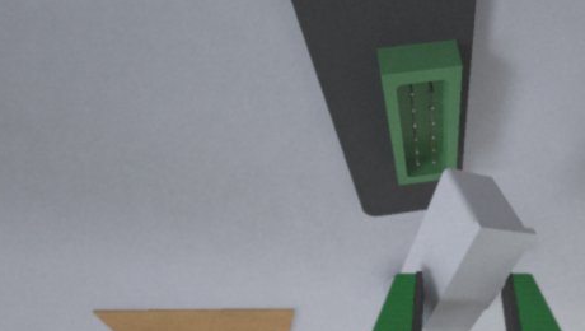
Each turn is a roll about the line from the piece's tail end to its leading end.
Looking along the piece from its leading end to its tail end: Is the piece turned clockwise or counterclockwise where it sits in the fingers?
Counterclockwise

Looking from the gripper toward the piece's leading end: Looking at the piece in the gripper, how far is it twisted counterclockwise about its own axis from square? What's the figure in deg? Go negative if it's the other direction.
-23.0

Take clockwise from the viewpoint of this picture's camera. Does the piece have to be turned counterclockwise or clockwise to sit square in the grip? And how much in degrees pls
Counterclockwise, 23.0°
